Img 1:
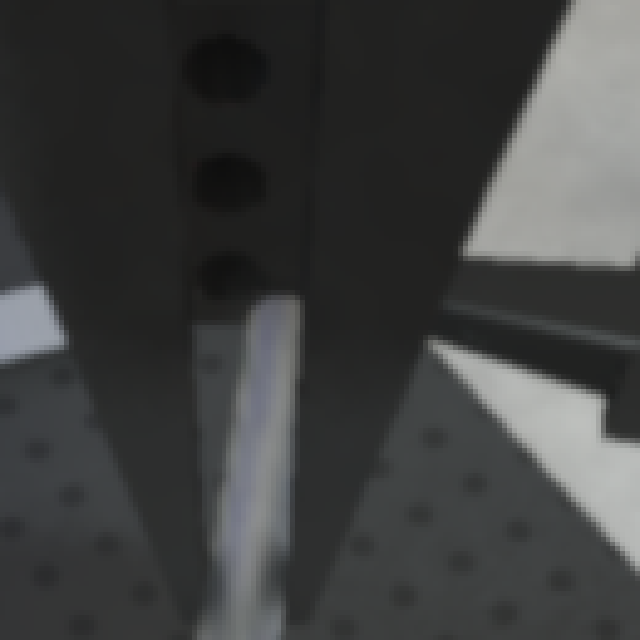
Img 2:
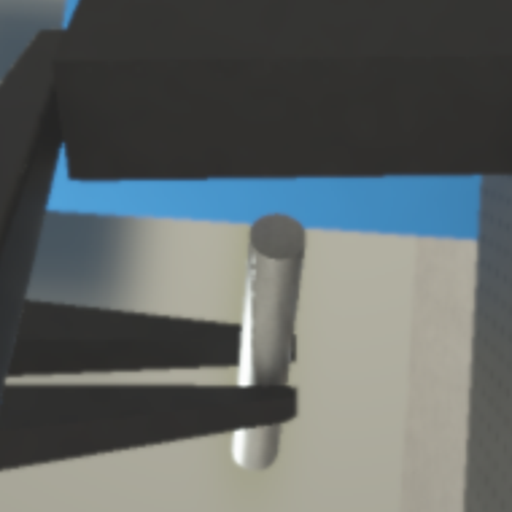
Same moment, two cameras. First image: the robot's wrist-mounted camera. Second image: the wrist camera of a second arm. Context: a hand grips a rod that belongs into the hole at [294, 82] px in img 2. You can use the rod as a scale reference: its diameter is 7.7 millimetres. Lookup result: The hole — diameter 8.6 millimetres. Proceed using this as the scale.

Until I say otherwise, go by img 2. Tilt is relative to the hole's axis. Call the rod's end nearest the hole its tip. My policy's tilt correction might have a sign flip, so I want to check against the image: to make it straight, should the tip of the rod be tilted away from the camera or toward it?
The tip should be tilted away from the camera.

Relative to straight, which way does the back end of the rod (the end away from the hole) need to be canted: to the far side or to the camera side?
Camera side

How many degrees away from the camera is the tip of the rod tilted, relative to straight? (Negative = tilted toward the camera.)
-7°

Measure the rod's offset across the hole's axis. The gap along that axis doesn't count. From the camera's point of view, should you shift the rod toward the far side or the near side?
The far side

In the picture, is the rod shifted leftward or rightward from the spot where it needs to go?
It's shifted leftward.

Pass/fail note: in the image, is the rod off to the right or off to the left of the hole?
Off to the left

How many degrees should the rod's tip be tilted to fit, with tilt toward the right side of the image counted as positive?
-4°

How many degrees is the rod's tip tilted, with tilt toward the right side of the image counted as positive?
4°

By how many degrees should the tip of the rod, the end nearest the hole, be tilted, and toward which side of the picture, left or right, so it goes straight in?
4° to the left
